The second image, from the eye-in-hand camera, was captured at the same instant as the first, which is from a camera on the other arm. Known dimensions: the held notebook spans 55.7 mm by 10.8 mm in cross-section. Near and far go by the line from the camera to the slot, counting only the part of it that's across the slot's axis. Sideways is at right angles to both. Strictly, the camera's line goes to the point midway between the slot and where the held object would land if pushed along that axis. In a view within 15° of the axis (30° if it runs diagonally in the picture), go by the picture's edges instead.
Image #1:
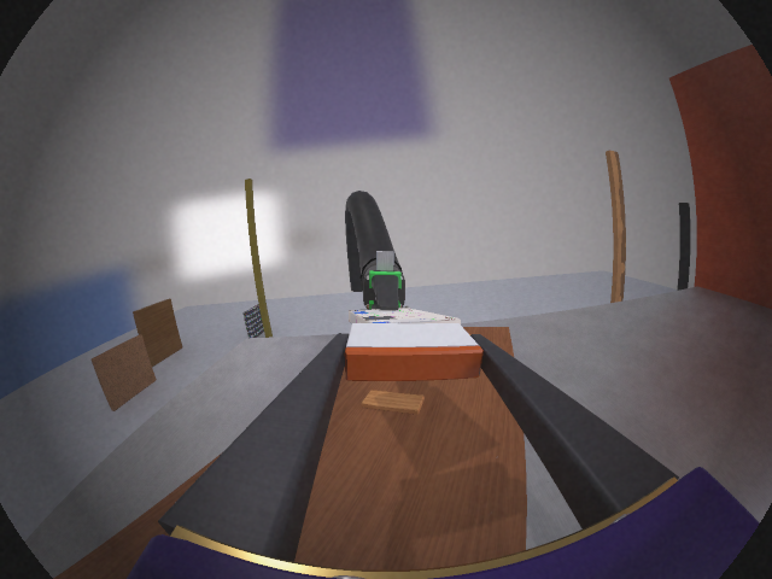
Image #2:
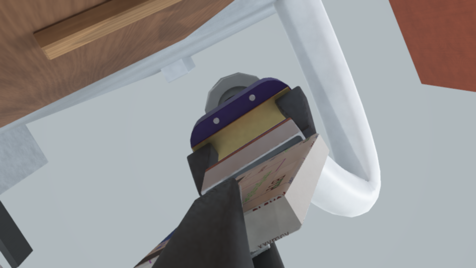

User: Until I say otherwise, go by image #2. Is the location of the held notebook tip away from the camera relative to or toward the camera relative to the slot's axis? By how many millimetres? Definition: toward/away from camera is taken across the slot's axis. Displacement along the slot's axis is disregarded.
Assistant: 2.6 mm toward

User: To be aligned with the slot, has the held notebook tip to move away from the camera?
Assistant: yes

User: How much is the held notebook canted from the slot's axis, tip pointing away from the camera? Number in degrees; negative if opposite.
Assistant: 6

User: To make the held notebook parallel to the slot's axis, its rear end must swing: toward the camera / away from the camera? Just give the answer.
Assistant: away

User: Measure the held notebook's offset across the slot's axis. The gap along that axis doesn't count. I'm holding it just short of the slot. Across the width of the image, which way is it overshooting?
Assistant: To the right.

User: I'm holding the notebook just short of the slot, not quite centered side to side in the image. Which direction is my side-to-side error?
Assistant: Rightward.

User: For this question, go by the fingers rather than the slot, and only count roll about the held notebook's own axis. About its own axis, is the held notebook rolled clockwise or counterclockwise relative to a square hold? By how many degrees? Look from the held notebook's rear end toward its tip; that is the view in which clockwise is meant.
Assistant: 1 deg counterclockwise
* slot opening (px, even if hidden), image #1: (406, 335)
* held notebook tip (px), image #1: (419, 330)
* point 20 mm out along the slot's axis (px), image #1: (402, 323)
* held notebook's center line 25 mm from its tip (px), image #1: (404, 324)
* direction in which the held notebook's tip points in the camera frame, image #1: [0.28, 0.01, -0.96]
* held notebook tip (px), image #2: (273, 169)
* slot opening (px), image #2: (257, 173)
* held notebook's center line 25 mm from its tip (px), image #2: (260, 185)
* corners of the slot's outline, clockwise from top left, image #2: (203, 193), (299, 133), (311, 152), (216, 210)
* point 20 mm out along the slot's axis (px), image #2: (259, 186)
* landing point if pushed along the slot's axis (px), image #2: (271, 164)
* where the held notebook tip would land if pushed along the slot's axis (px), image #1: (421, 335)

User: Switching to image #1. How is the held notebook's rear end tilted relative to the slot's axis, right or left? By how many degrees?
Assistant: 17 deg left

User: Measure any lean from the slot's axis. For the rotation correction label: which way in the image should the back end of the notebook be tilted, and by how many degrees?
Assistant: Right, 17°

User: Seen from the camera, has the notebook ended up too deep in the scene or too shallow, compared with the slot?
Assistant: Too deep

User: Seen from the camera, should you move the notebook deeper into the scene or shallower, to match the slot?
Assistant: Shallower
